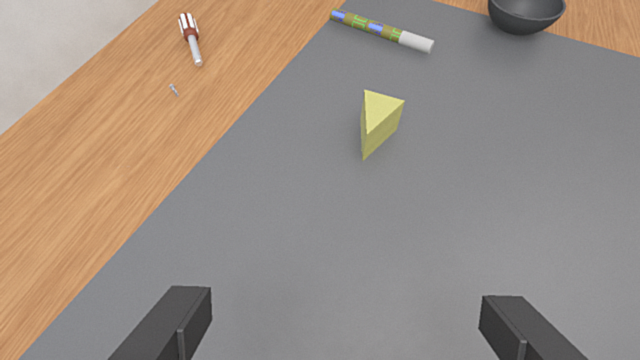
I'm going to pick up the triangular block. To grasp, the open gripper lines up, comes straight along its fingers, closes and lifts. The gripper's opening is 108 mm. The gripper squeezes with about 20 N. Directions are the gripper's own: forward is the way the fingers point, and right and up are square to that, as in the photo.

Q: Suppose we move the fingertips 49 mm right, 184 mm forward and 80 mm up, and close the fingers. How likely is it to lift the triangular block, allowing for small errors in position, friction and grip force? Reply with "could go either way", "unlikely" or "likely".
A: unlikely
